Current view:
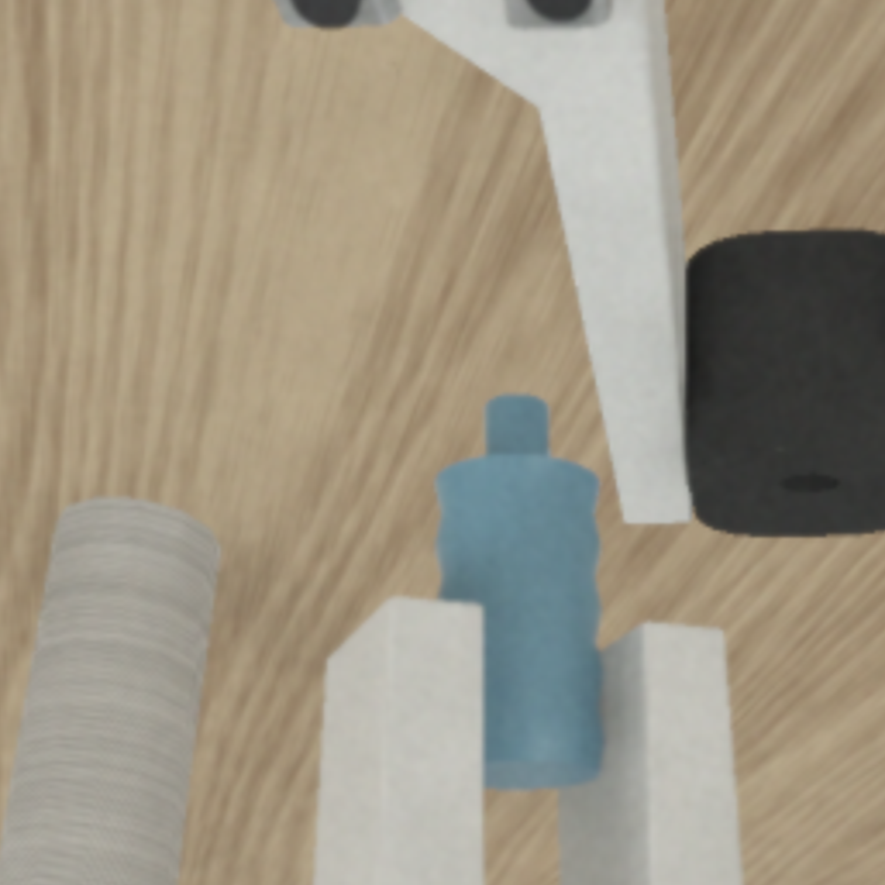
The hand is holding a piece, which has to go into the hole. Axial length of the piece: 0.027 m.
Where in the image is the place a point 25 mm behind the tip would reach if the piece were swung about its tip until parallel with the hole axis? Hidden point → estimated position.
(514, 745)
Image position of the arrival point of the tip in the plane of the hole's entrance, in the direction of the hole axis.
(517, 388)
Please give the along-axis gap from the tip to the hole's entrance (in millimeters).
1.3 mm
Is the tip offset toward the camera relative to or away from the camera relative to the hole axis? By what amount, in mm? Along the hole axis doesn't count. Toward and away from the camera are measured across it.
Toward, 22.3 mm
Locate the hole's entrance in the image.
(809, 483)
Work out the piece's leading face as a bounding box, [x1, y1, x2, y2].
[484, 393, 549, 418]
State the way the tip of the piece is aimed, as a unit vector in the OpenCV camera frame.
[-0.03, -0.98, 0.19]
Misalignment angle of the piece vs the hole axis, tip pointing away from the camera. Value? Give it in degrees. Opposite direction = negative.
2.3
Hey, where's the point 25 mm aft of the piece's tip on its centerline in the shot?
(520, 742)
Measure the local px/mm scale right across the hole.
11.6
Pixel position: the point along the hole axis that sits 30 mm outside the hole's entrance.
(816, 831)
